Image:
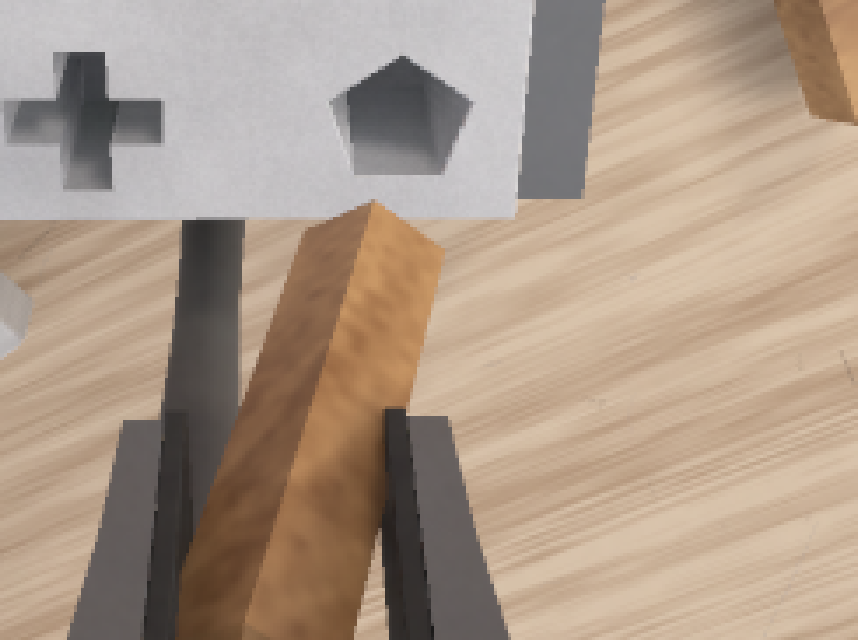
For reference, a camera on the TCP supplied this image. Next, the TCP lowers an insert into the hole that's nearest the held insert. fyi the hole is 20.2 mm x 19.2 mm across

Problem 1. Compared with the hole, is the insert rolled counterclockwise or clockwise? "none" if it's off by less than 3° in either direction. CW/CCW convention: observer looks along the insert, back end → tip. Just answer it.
none
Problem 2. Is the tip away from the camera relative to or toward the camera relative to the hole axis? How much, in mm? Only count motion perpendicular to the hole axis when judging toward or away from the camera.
Toward, 1.8 mm
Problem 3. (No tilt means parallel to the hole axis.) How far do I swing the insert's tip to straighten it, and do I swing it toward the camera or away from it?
6°, away from the camera
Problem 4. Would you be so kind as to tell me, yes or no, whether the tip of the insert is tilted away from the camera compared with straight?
No
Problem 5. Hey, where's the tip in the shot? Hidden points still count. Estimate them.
(375, 252)
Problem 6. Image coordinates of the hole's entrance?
(399, 123)
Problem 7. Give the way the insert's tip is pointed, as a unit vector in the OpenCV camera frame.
[0.23, -0.57, 0.79]
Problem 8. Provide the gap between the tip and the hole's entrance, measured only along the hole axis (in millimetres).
34.3 mm
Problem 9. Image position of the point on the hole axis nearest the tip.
(420, 258)
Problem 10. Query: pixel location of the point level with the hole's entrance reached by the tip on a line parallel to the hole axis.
(361, 117)
